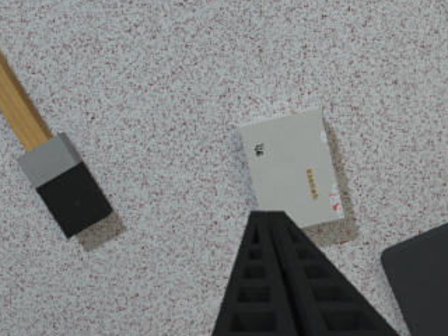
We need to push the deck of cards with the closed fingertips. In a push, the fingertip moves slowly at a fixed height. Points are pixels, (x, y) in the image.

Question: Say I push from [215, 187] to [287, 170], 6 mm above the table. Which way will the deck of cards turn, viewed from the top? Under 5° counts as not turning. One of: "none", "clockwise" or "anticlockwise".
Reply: none
